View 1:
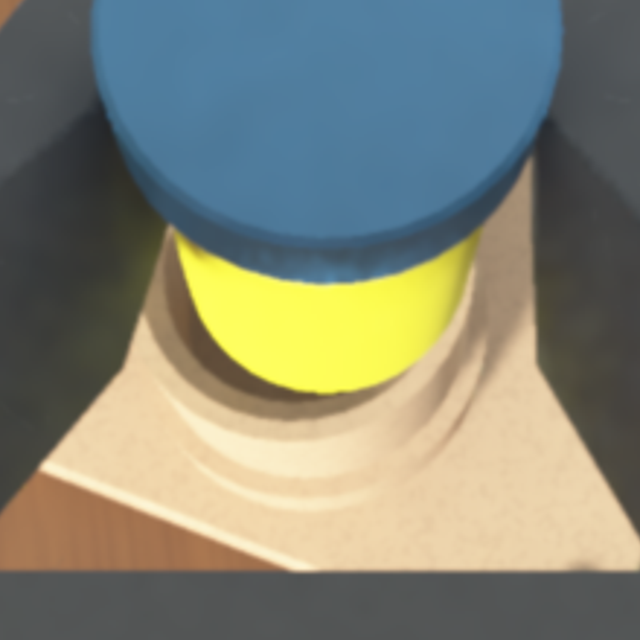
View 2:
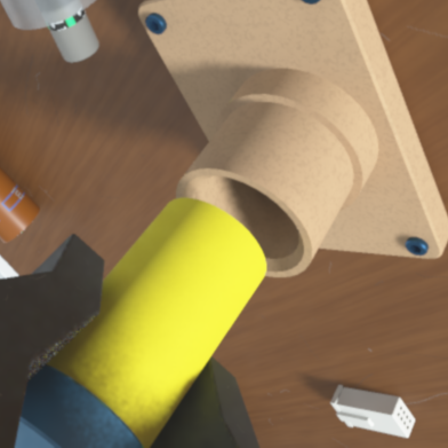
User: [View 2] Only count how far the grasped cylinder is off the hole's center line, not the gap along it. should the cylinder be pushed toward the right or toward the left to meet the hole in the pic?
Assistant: toward the right

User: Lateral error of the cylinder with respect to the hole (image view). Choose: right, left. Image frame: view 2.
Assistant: Left

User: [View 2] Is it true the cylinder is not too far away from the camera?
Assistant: Yes

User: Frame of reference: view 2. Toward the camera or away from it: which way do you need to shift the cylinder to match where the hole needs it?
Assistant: Away

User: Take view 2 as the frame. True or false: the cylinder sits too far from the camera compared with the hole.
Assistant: False

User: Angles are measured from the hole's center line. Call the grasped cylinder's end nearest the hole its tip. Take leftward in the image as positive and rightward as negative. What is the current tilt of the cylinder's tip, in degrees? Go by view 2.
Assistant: -3°

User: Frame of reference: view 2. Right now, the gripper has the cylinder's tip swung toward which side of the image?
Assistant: Right
